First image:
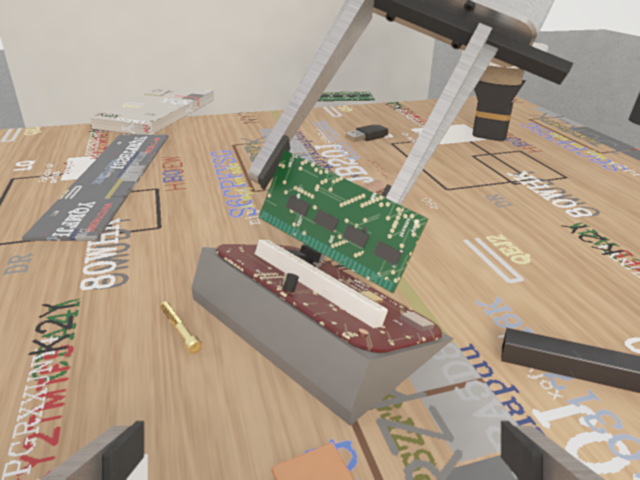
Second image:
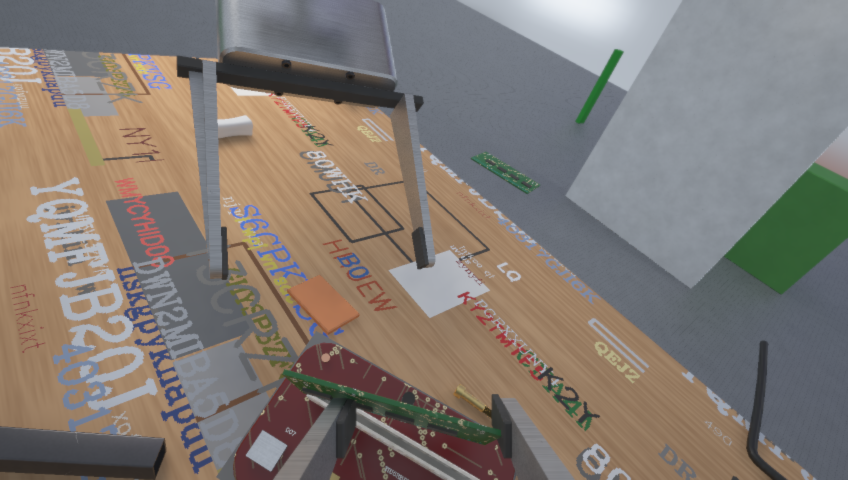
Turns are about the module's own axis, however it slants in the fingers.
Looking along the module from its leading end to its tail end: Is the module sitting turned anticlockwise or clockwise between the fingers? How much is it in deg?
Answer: Anticlockwise, 15°
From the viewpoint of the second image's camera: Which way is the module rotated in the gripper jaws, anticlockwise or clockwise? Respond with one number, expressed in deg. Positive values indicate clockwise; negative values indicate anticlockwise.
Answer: 15
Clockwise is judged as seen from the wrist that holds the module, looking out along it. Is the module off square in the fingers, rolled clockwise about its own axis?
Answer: Yes
